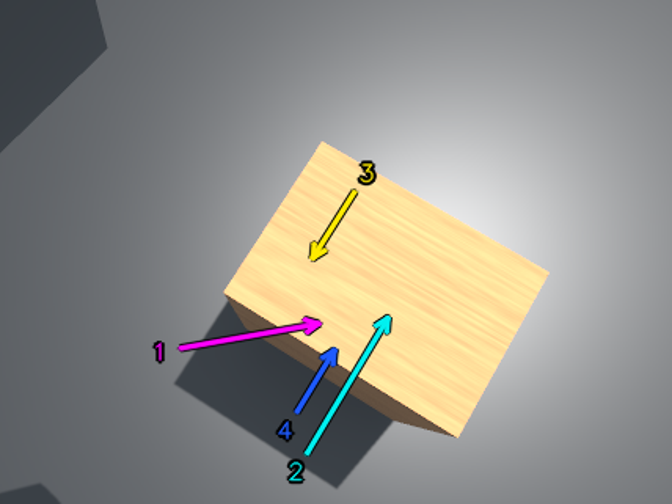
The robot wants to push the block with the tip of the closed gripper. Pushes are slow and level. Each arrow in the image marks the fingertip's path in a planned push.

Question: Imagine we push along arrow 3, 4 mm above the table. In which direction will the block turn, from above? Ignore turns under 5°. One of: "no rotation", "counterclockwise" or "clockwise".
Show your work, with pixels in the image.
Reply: The push goes from (354, 192) to (312, 257).
In the image, it goes mostly down.
The center of mass is at (364, 306). Projected to the push's height, it's at (351, 320).
The push's line passes left of the center of mass.
Pushing down, left of the center of mass, turns it counterclockwise.
Answer: counterclockwise
